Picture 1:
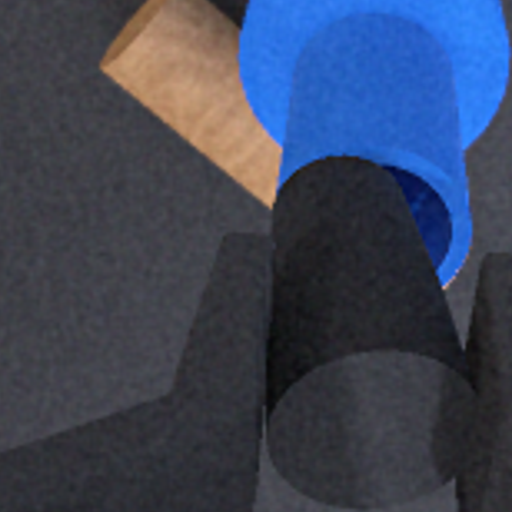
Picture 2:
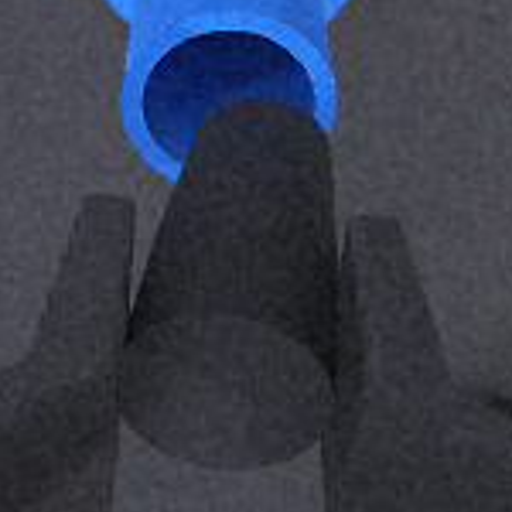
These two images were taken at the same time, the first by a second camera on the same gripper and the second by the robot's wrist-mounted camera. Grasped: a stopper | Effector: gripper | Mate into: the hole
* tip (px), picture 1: (339, 213)
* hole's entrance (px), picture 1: (371, 233)
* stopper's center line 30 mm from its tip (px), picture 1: (371, 411)
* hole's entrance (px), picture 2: (228, 105)
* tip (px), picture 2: (262, 155)
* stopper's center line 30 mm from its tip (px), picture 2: (226, 371)
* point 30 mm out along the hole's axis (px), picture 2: (230, 311)
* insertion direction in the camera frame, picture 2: [0.01, -0.50, 0.86]
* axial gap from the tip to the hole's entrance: 3 mm
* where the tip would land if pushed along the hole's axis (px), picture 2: (261, 140)
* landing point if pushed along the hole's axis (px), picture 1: (339, 199)

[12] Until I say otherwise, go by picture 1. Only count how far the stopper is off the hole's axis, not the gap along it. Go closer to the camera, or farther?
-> Farther.

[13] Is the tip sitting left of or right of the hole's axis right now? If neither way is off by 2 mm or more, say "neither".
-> left

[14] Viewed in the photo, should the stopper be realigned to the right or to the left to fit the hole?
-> Right

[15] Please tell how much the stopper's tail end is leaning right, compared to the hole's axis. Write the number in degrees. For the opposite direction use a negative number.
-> +7

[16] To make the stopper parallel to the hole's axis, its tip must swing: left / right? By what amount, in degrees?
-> right, 7°
